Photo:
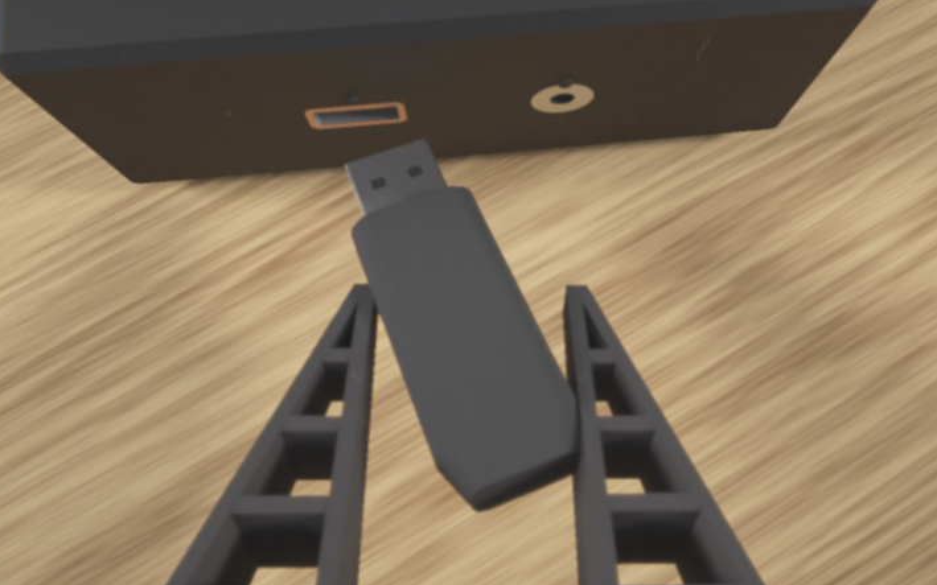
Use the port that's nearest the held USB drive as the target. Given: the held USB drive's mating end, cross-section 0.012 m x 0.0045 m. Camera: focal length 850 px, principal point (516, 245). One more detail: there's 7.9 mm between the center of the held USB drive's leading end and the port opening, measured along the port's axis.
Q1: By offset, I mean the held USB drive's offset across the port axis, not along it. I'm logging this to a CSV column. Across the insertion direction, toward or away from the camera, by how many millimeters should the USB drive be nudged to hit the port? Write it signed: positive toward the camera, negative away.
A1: -2

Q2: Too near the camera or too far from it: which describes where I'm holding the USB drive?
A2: Too near the camera.

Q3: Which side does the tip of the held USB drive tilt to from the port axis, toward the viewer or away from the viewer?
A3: away

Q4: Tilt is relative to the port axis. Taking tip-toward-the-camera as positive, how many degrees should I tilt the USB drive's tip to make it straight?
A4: 24 degrees

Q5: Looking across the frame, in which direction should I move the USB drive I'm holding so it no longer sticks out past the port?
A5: To the left.

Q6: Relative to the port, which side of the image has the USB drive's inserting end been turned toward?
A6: Left

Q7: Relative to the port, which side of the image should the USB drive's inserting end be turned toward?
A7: Right

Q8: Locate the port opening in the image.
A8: (356, 115)

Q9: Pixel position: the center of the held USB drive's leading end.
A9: (387, 160)

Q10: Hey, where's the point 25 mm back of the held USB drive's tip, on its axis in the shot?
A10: (444, 292)

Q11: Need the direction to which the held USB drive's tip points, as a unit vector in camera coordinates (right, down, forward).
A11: [-0.38, -0.73, 0.58]

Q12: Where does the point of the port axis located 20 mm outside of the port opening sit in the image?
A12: (364, 246)

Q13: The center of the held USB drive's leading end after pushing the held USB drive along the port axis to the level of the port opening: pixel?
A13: (384, 110)
